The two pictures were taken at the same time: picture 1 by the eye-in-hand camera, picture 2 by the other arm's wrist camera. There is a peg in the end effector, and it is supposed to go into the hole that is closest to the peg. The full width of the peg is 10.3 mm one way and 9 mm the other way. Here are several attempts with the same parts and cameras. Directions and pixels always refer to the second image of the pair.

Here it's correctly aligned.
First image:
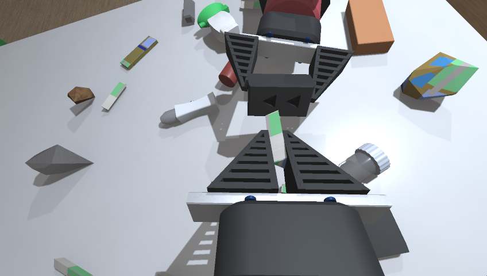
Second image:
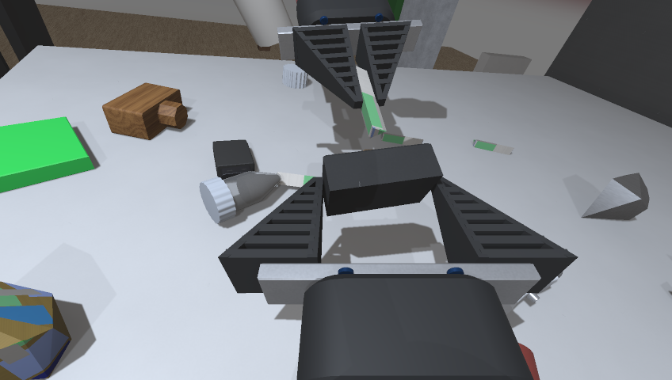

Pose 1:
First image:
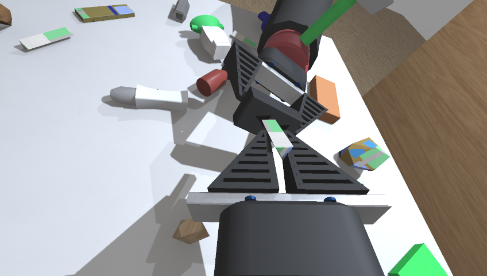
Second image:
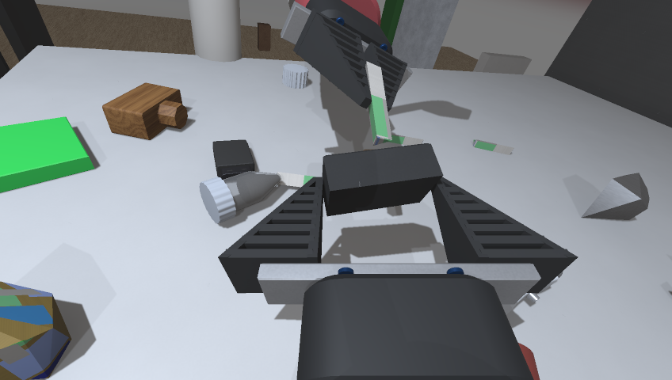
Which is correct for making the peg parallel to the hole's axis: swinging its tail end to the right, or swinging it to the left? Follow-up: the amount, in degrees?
8° left

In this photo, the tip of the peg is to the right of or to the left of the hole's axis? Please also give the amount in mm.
1 mm right

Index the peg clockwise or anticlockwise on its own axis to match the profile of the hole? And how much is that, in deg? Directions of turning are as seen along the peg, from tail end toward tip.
2° anticlockwise
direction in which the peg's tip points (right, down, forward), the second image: [0.08, 0.96, -0.28]
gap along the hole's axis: 10 mm

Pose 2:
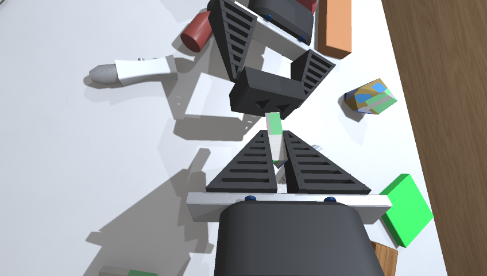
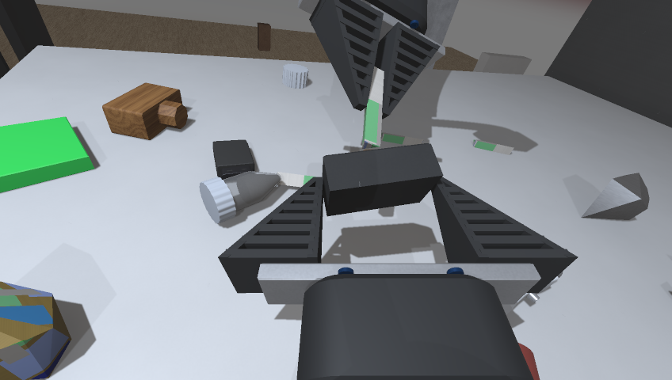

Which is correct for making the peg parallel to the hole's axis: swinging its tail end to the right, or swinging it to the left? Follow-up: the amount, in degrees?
18° left

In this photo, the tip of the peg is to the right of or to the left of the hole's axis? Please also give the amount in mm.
5 mm left

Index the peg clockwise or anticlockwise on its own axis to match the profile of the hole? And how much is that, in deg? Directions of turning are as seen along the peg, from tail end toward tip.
2° anticlockwise
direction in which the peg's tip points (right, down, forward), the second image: [-0.09, 0.97, -0.24]
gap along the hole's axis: 10 mm
